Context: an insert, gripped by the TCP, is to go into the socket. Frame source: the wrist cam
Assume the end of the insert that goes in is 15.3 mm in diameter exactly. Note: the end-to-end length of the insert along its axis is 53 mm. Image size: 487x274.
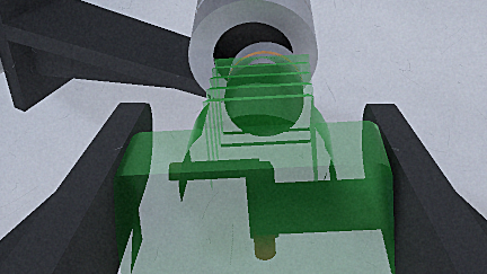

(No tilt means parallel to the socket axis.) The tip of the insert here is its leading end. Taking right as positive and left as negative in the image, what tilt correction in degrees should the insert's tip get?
-2°
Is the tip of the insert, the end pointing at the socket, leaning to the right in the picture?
Yes
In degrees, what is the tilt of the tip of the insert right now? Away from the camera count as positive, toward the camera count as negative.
+12°
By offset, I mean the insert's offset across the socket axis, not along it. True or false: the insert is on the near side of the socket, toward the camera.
False
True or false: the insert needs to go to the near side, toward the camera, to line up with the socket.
True
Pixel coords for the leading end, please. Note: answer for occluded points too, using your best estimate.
[265, 75]
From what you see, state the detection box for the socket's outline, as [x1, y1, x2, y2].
[213, 22, 293, 89]
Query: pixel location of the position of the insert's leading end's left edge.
[231, 74]
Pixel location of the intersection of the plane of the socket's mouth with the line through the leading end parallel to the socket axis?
[265, 60]
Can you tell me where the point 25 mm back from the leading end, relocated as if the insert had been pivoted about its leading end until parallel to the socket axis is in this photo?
[267, 157]
